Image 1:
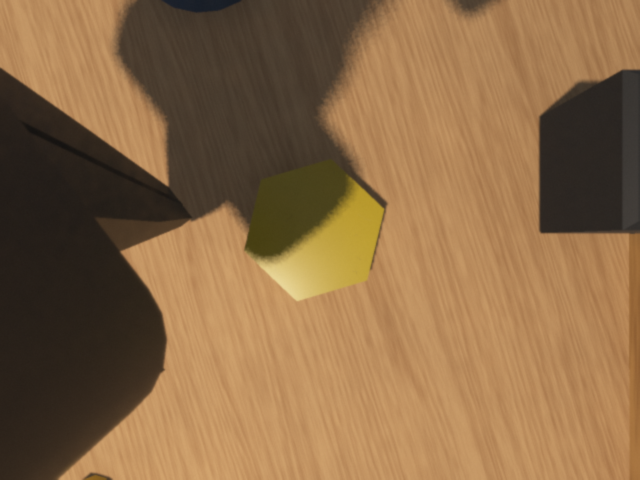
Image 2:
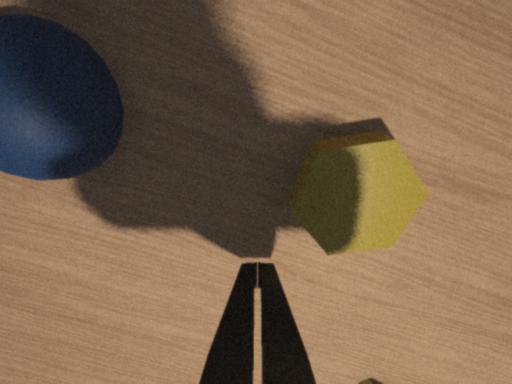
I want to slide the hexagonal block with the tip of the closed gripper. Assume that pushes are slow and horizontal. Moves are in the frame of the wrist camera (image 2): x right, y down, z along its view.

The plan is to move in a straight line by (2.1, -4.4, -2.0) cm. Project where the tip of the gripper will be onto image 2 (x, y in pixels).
(301, 185)

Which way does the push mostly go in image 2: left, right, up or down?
up

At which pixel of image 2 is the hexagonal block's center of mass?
(353, 194)

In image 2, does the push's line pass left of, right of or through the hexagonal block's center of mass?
Left of it

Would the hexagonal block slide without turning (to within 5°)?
No

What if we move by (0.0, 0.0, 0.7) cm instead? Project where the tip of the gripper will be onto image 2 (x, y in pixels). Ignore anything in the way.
(257, 263)

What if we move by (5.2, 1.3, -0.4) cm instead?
(354, 292)
